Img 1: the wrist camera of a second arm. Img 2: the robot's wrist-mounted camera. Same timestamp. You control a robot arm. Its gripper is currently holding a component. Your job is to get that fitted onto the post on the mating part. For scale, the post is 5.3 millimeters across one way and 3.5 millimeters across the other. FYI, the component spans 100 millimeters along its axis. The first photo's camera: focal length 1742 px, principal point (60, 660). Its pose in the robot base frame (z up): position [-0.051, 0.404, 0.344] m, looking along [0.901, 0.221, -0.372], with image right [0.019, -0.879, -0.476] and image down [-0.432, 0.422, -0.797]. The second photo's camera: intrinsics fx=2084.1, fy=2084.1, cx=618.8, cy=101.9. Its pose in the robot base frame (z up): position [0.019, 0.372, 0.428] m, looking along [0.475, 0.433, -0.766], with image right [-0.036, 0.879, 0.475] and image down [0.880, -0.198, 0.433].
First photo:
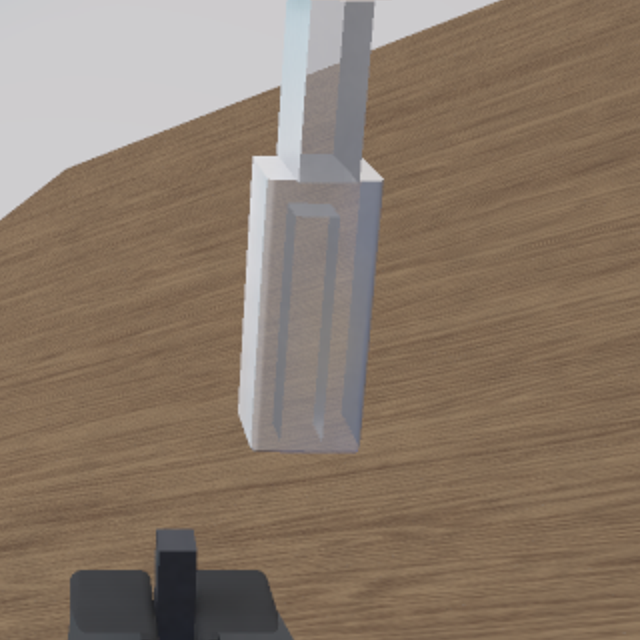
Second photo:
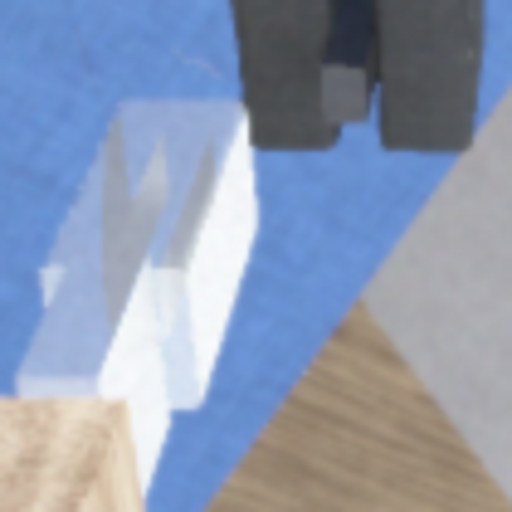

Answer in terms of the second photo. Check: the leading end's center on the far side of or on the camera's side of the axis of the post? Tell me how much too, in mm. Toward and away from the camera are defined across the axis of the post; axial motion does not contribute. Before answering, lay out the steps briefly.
The second photo: leading end at (189, 164), post at (343, 96)
The first photo: leading end at (296, 433), post at (176, 539)
Let g be the gap along the axis, d the offset away from the second photo's camera, and s the offset to the right in the second photo
s ≈ -9.9 mm
In the second photo it looks 8.0 mm out along the axis: 0.47 g + 0.88 d + 0.05 s = 8.0
In the first photo it looks 10.0 mm out along the axis: 0.92 g + 0.37 d + 0.1 s = 10.0
Solving: g = 10.3 mm, d = 4.2 mm
Answer: 4.2 mm to the far side
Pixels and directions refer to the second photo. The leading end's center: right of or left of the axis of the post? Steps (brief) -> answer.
Leading end at (189, 164), post at (343, 96)
Gap along the axis ≈ 10.1 mm
Pushed straight on, it lands at (212, 103)
Its miss has a component of 122.7 px left
Scale that way ≈ 12.44 px/mm
Offset = 122.7 / 12.44 = 9.9 mm
Answer: left
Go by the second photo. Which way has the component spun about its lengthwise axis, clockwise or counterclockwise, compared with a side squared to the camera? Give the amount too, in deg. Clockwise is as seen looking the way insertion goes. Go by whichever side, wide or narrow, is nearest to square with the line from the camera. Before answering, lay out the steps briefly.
Across its leading end, its midline runs from (127, 164) to (252, 164)
Square to the camera, that would run from (129, 142) to (249, 186)
So it's rolled about 23° counterclockwise
Answer: 23 degrees counterclockwise
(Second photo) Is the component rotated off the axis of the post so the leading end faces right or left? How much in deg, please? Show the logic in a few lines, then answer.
Leading end at (189, 164)
30 mm back along its center line: (99, 396)
If it were straight, that would be at (104, 391)
The difference has a component of 3.0 px left
At about 15.82 px/mm, that's 3.0 / 15.82 = 0.2 mm
Its rear end leans asin(0.2 / 30) = 0° that way
Answer: 0 degrees
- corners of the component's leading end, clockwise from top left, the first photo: (236, 413), (339, 413), (360, 454), (251, 453)
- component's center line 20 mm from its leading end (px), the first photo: (313, 210)
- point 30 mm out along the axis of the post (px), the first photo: (186, 214)
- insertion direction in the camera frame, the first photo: [0.00, 0.89, 0.45]
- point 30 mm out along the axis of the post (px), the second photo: (292, 296)
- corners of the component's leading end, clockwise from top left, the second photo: (119, 98), (246, 99), (258, 228), (135, 227)
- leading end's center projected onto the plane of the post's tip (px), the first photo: (290, 536)
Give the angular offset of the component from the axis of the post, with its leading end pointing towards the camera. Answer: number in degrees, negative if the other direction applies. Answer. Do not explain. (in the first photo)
1
